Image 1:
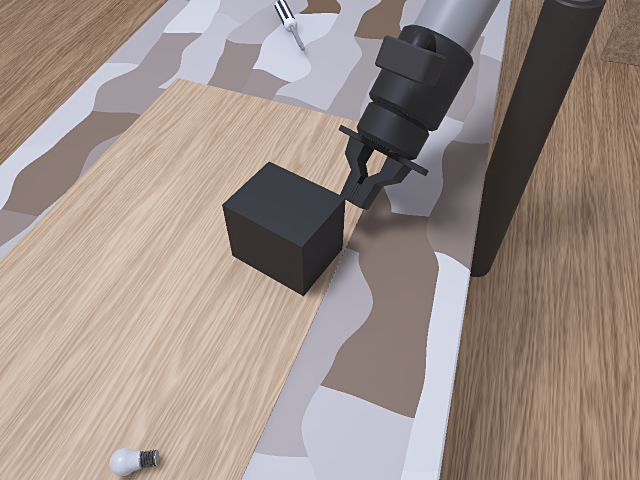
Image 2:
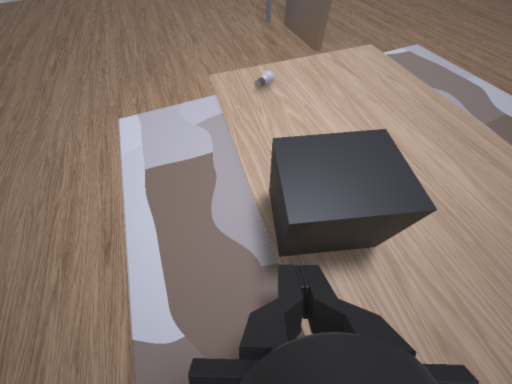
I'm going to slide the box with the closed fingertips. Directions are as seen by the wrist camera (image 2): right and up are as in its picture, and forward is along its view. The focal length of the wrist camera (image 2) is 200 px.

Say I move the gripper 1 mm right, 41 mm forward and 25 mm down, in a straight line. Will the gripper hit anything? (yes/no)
yes

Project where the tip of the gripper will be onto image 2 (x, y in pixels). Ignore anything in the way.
(288, 288)

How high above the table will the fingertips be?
-6 mm
